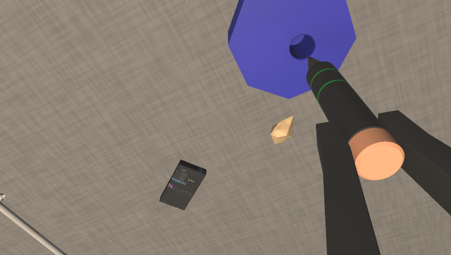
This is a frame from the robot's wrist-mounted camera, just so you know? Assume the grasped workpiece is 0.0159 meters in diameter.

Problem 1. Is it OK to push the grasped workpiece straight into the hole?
Yes. It's lined up and straight, so slide it straight in.
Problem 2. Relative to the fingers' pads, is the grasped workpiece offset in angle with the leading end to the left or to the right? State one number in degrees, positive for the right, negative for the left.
0
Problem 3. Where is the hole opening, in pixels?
[302, 47]
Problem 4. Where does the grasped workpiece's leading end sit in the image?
[309, 57]
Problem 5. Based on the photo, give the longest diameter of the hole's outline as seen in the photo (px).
26 px
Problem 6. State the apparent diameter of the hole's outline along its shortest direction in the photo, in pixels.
23 px
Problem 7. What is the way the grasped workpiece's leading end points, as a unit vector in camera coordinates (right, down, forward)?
[0.00, -0.52, 0.85]
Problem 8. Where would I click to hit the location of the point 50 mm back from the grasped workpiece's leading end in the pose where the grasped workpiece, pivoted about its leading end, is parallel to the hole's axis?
[333, 93]
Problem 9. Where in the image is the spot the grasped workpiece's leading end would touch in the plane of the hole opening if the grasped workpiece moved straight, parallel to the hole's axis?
[302, 47]
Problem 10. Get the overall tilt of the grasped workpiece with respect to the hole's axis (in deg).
0°
